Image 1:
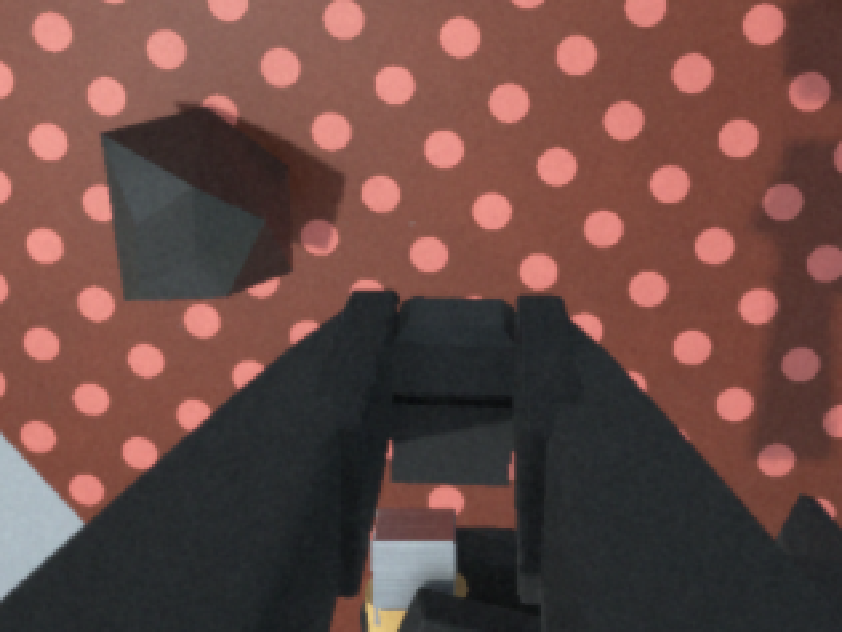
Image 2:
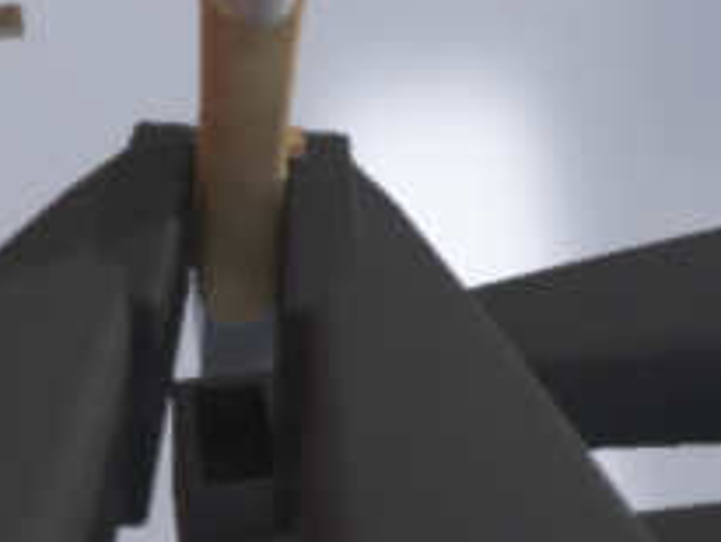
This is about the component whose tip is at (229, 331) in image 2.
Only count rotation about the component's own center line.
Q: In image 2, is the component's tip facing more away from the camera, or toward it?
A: away
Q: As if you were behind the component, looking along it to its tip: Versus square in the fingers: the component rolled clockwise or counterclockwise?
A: counterclockwise
